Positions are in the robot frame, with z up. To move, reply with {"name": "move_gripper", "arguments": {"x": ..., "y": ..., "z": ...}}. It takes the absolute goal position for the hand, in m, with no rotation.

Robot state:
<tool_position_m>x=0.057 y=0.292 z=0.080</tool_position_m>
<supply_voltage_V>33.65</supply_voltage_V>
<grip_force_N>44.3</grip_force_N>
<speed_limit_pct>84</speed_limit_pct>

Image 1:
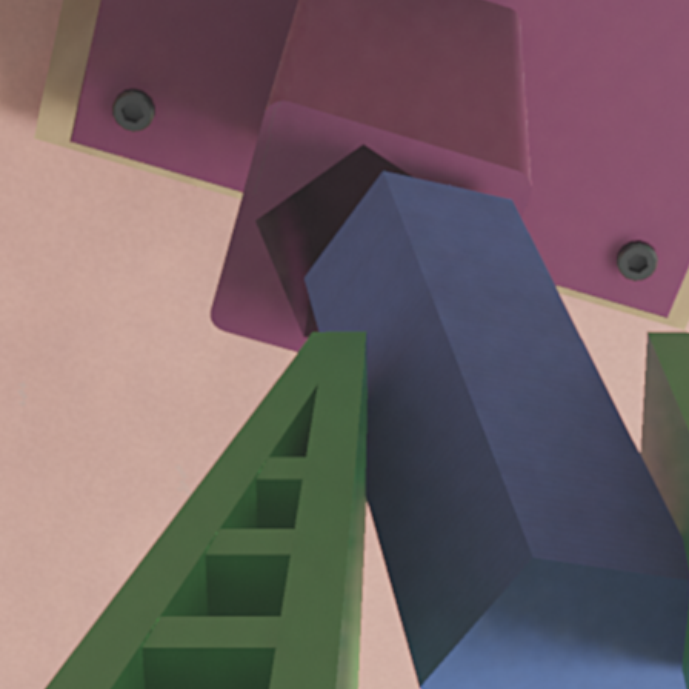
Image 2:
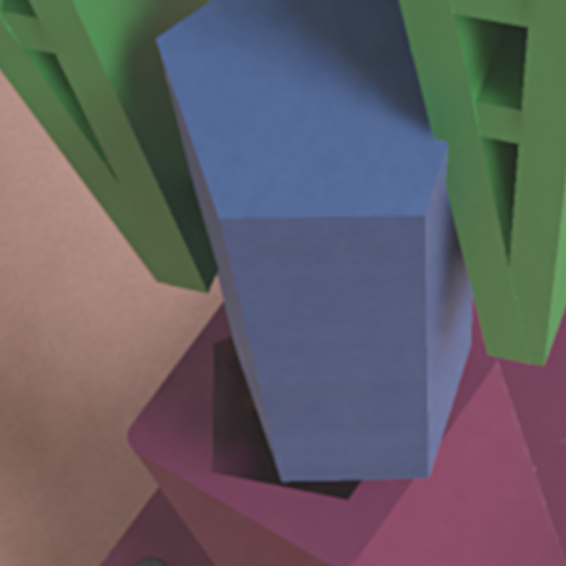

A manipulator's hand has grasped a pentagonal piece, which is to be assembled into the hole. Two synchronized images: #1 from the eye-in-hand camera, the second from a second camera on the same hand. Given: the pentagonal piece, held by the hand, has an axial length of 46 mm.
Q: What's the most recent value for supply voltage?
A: 33.65 V
